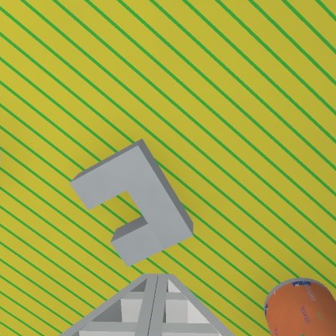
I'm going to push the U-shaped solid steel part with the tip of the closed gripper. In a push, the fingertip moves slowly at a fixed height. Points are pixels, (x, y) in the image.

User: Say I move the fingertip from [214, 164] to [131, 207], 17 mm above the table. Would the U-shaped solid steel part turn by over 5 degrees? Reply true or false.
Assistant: false
